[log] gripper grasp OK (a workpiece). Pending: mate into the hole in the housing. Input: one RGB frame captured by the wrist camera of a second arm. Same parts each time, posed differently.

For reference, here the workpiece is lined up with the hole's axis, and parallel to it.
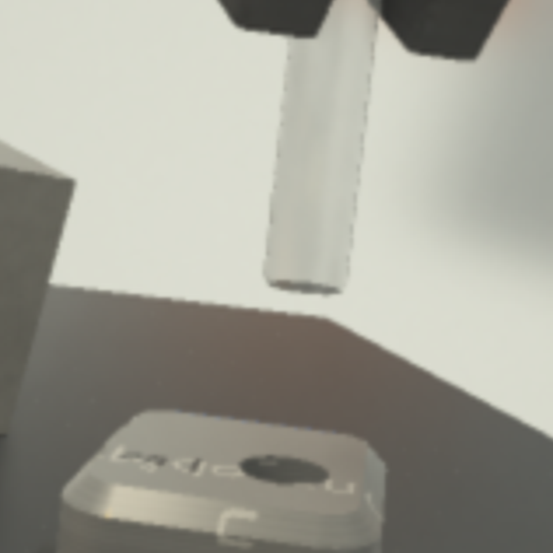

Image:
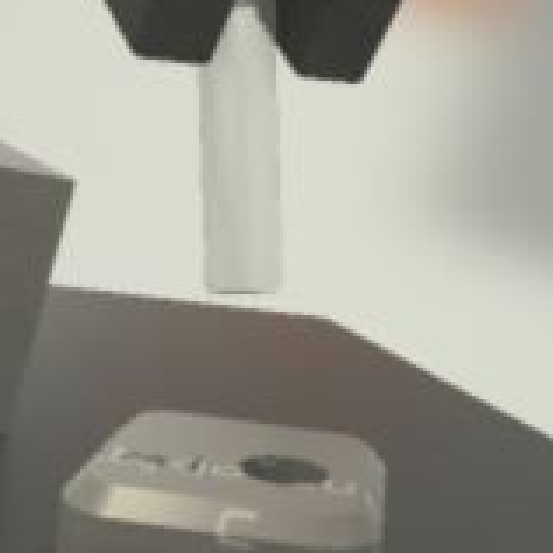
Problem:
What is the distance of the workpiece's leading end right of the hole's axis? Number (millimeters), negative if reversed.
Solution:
-6.0

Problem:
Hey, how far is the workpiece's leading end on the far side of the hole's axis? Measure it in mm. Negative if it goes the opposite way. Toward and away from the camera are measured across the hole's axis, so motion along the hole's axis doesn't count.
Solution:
+9.6

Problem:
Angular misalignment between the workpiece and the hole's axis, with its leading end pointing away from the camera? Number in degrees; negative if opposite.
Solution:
-6

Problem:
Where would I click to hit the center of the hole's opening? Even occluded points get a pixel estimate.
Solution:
(284, 470)

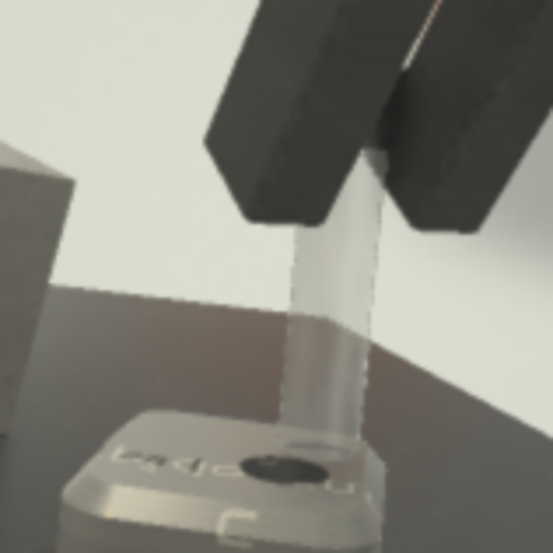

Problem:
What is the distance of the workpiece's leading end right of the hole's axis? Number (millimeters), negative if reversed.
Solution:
+3.1

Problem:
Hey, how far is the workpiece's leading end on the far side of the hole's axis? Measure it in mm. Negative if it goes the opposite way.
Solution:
+2.0

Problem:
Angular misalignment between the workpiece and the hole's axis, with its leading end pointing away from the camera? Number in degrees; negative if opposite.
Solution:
-2

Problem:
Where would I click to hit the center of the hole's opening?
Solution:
(284, 470)

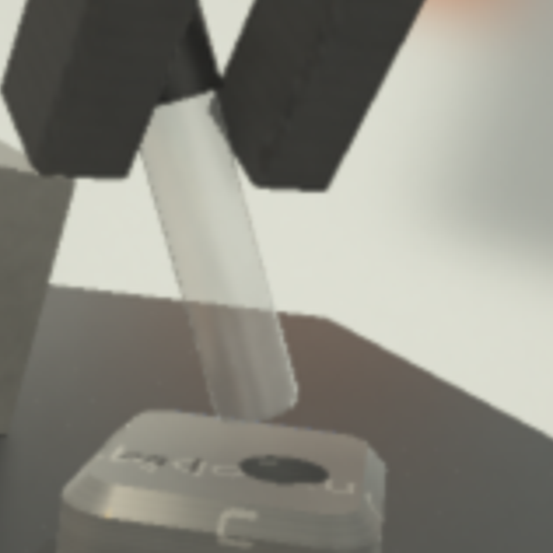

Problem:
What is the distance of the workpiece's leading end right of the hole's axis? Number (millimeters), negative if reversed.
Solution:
-3.2

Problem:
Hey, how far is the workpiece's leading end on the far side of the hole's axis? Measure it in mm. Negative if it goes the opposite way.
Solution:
-2.2

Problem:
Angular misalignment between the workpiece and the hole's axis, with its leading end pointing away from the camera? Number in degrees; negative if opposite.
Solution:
+5

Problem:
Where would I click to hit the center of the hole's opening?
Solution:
(284, 470)

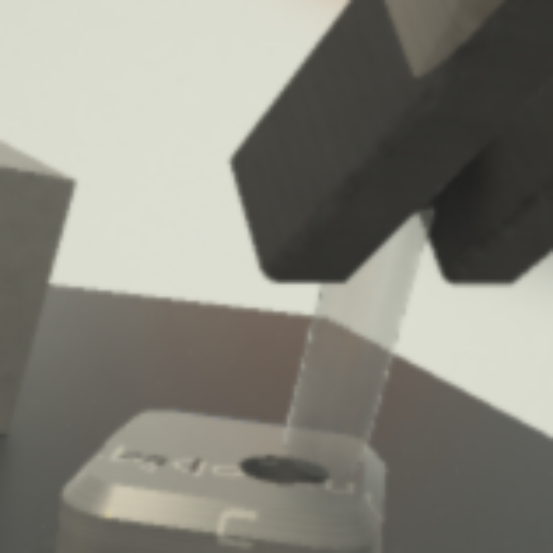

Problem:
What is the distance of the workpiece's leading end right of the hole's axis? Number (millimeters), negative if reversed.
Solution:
+3.6

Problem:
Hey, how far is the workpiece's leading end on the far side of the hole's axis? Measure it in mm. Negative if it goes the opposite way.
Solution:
+2.0

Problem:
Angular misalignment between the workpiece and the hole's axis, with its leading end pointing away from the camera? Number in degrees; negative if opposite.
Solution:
+21

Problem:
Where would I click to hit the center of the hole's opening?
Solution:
(284, 470)

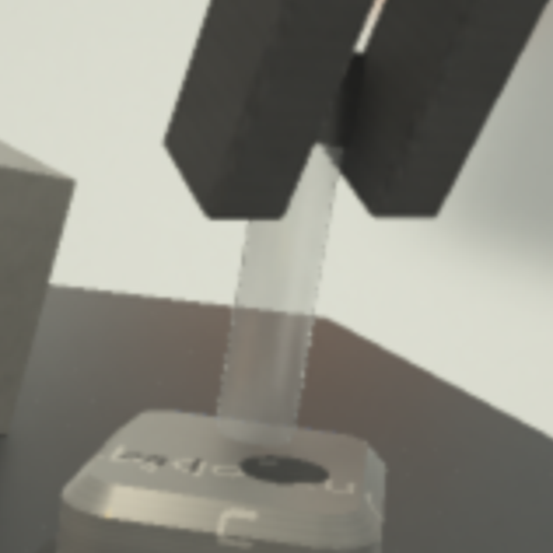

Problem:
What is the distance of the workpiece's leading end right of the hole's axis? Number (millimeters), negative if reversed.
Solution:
-3.5

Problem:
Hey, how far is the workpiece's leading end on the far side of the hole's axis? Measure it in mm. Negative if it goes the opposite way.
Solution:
+5.5

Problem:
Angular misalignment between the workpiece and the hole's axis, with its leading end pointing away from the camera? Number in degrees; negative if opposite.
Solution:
-1

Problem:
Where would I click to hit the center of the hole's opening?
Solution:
(284, 470)

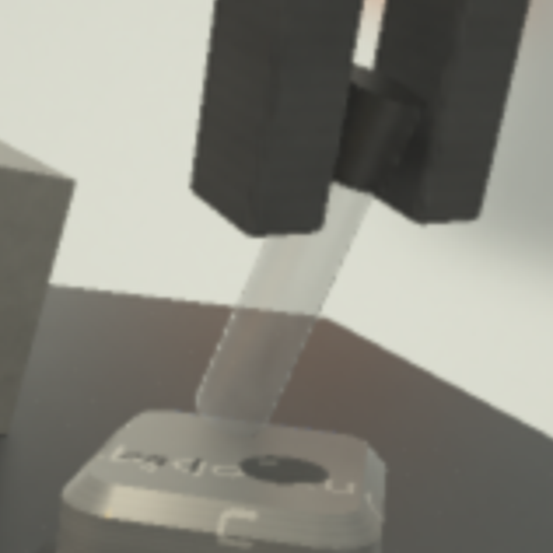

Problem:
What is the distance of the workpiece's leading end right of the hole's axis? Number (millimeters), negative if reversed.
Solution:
-6.4

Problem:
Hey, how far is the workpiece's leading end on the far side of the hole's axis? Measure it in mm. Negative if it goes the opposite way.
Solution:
+12.0

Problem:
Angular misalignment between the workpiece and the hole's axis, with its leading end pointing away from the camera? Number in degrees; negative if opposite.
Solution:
+15

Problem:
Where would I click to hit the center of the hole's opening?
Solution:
(284, 470)

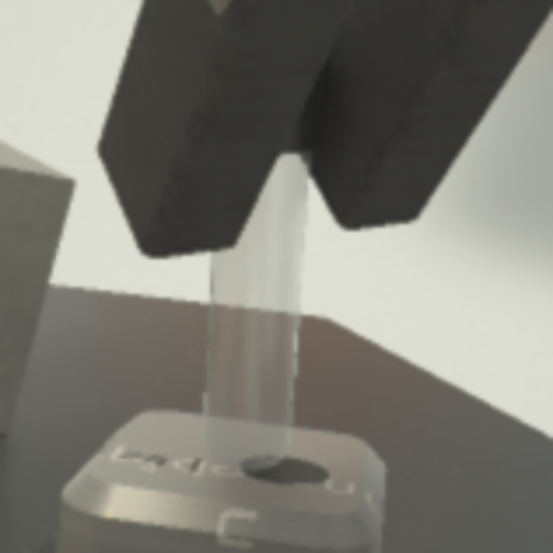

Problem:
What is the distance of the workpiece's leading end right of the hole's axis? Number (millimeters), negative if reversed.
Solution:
-3.9

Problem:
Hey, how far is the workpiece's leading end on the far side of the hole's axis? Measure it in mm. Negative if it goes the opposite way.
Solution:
-4.3

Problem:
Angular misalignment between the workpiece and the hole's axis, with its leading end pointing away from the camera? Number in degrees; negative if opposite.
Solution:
+14

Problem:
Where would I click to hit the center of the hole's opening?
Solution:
(284, 470)
